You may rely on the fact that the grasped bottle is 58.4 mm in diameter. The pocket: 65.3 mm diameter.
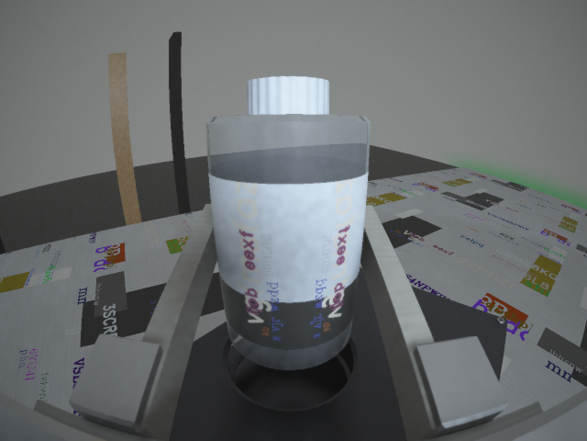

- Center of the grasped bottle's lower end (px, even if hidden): [289, 326]
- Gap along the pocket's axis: 17.2 mm
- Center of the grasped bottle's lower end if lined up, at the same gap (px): [290, 330]
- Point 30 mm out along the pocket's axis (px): [290, 310]
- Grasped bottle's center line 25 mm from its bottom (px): [289, 283]
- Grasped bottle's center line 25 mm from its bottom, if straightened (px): [290, 284]
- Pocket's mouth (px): [290, 353]
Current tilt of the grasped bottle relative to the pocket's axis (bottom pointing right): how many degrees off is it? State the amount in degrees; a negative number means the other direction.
+1
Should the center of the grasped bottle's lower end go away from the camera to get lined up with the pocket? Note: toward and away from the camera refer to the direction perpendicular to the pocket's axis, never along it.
No
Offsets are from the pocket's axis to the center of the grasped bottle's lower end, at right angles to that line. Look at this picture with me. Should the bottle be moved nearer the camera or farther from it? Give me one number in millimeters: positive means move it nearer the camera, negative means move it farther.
+2.5 mm
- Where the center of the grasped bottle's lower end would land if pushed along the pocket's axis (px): [289, 350]
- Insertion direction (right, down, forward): [-0.01, 0.92, 0.39]
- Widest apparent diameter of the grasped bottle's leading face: 113 px
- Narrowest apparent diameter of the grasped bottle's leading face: 75 px
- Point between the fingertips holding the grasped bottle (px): [288, 217]
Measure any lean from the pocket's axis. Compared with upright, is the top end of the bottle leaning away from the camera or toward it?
away
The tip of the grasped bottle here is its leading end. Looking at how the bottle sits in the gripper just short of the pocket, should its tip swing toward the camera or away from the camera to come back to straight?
Its tip should swing 2° away from the camera.
